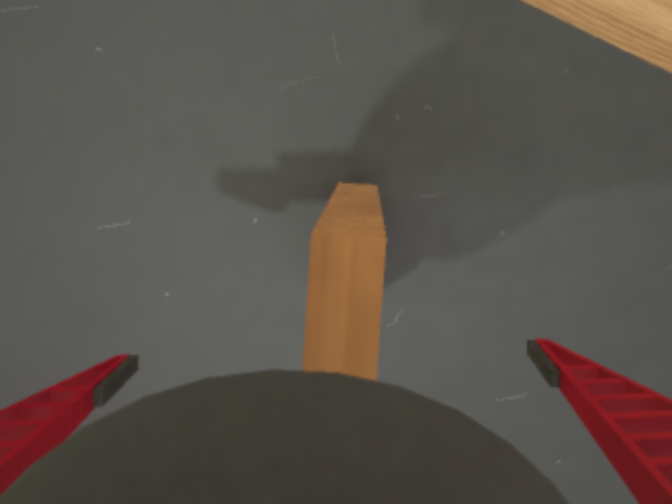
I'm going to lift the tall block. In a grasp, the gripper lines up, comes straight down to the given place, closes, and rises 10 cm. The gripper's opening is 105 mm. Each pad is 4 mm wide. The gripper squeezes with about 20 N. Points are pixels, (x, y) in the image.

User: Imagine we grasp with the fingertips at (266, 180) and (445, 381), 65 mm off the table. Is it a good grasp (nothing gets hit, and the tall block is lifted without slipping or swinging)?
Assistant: Yes
